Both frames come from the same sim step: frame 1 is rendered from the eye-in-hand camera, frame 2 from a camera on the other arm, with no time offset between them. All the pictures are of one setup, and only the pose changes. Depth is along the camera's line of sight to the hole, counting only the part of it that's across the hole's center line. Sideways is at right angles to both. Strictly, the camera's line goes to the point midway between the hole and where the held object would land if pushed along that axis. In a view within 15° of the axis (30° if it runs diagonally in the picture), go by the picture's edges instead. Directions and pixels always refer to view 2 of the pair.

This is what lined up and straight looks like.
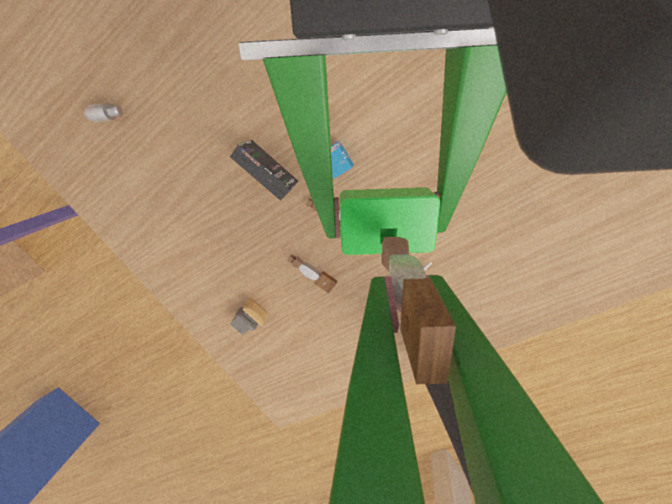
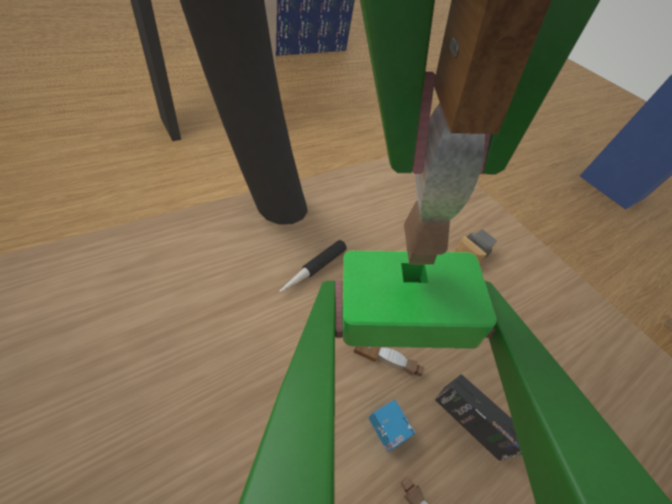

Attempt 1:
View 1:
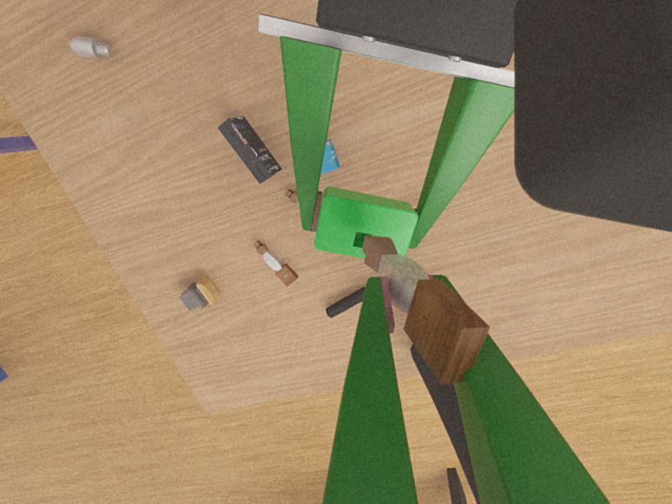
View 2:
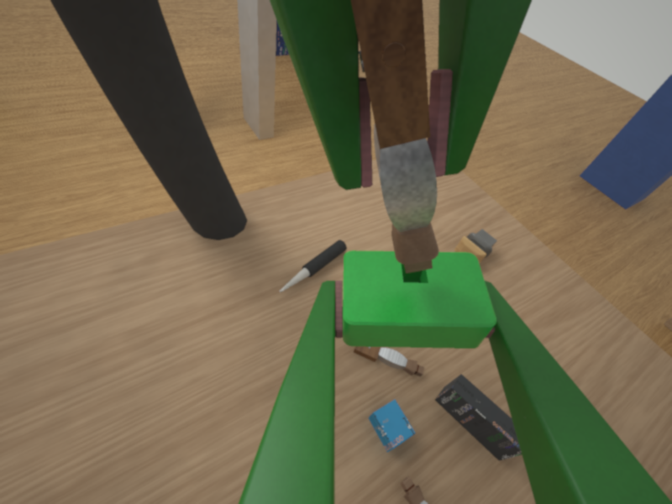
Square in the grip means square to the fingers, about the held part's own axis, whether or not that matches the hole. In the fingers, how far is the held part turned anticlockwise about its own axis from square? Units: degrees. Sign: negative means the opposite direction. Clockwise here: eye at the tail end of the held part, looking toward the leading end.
-11
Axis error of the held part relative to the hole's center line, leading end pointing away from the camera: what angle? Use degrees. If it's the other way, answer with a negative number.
6
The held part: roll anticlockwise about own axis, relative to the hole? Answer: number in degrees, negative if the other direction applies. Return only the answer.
3
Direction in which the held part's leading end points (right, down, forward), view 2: [0.26, 0.61, 0.75]

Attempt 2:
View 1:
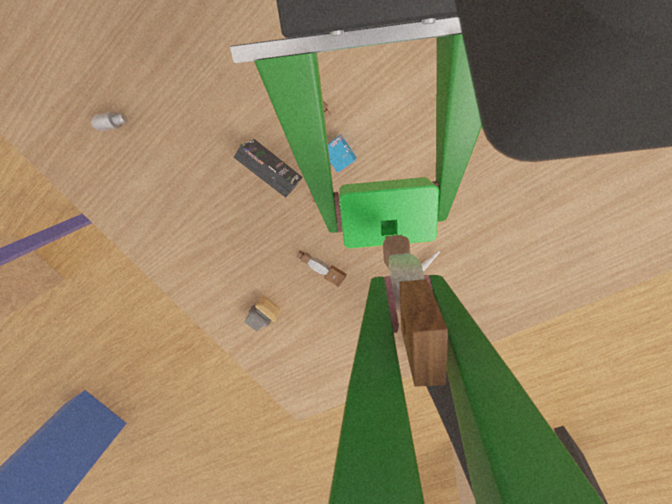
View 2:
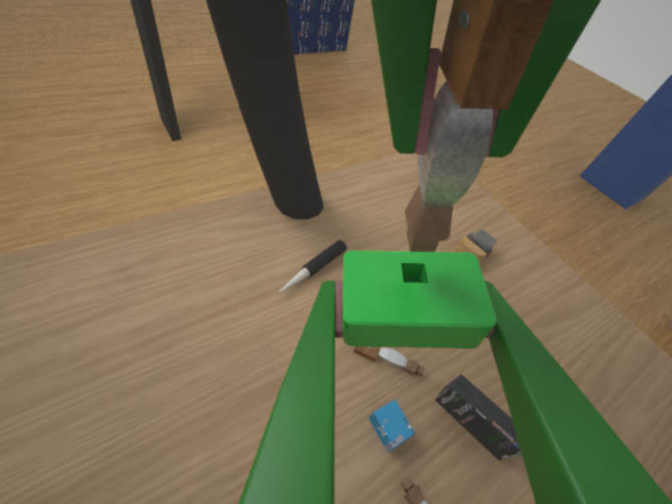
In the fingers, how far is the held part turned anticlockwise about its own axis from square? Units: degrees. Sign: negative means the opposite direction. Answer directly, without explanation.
5
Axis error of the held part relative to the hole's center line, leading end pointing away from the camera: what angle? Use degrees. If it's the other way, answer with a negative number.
-1
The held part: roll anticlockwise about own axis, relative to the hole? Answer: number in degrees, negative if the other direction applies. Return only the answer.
1
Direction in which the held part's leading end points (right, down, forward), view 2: [-0.02, 0.65, 0.76]

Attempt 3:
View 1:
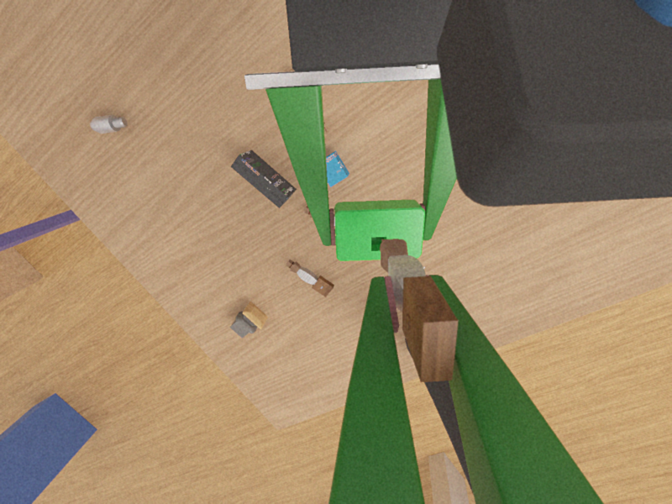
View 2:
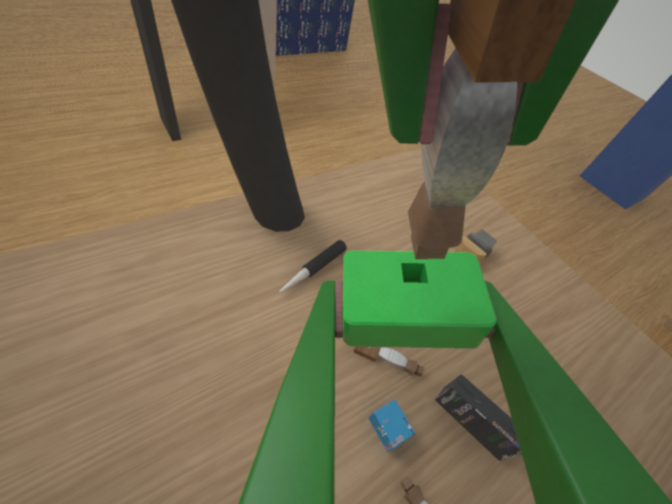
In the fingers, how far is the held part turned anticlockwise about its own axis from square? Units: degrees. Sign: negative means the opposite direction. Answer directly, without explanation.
2
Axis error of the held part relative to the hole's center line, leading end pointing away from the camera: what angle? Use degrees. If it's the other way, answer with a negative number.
1
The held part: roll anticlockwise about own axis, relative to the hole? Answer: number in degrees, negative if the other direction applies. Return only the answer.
2
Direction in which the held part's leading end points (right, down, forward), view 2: [0.02, 0.63, 0.78]
